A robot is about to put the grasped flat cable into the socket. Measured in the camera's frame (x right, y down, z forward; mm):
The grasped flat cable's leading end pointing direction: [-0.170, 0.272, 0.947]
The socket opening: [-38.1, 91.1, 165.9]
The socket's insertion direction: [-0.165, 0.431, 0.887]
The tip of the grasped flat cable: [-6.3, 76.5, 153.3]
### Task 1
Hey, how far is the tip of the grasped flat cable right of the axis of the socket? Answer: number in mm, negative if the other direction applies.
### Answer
+28.4
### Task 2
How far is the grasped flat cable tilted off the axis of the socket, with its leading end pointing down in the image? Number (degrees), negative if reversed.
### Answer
-10
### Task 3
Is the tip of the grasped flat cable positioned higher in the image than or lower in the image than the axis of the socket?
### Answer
higher
